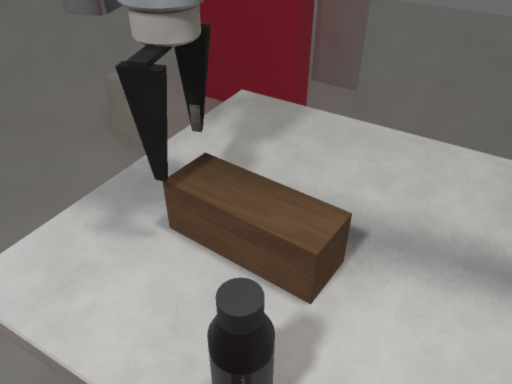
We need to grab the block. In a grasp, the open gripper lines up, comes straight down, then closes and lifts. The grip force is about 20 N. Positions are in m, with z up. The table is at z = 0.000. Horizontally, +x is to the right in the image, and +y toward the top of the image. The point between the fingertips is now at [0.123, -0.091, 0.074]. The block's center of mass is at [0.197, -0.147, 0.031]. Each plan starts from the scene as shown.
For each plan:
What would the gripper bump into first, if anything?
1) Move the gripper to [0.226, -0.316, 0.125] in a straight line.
The bottle
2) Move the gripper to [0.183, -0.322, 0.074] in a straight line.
Nothing
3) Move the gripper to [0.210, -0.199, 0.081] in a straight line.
Nothing
